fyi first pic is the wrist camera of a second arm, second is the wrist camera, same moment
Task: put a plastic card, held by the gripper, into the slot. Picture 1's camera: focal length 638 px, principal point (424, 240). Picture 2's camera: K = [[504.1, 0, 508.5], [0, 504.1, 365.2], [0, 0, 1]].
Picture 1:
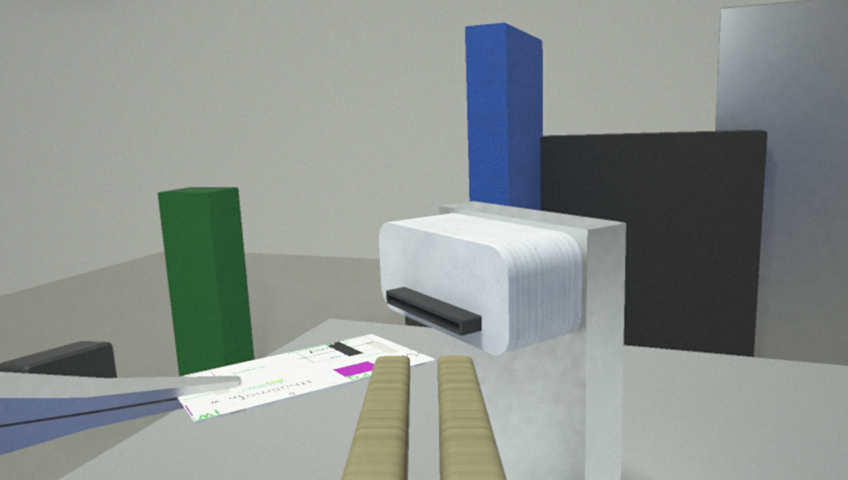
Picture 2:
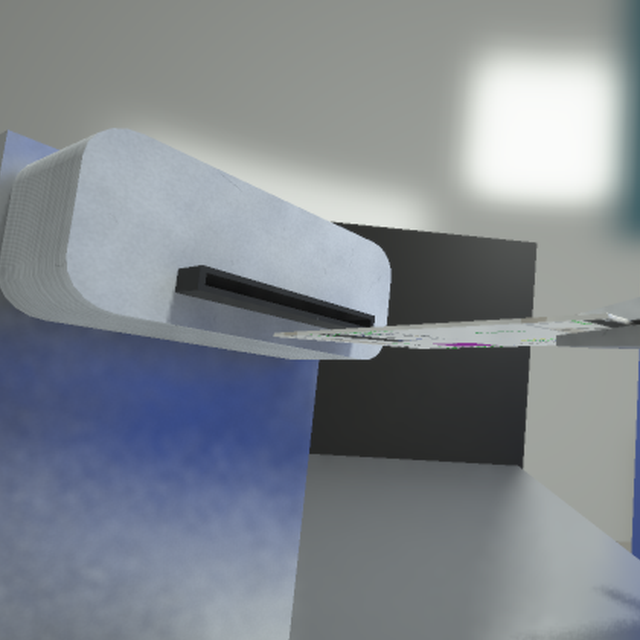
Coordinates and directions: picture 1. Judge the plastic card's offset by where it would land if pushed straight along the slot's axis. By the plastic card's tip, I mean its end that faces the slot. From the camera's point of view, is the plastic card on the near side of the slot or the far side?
The near side.
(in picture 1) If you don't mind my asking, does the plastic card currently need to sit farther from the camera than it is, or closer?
farther
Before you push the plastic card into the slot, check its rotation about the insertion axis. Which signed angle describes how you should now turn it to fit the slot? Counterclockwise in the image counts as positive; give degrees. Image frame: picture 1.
-5.7°
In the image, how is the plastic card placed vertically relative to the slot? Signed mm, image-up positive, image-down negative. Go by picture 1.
-12.3 mm
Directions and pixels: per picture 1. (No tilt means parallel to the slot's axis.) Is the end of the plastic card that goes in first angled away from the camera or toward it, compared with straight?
toward
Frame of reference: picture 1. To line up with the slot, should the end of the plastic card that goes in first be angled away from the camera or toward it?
away
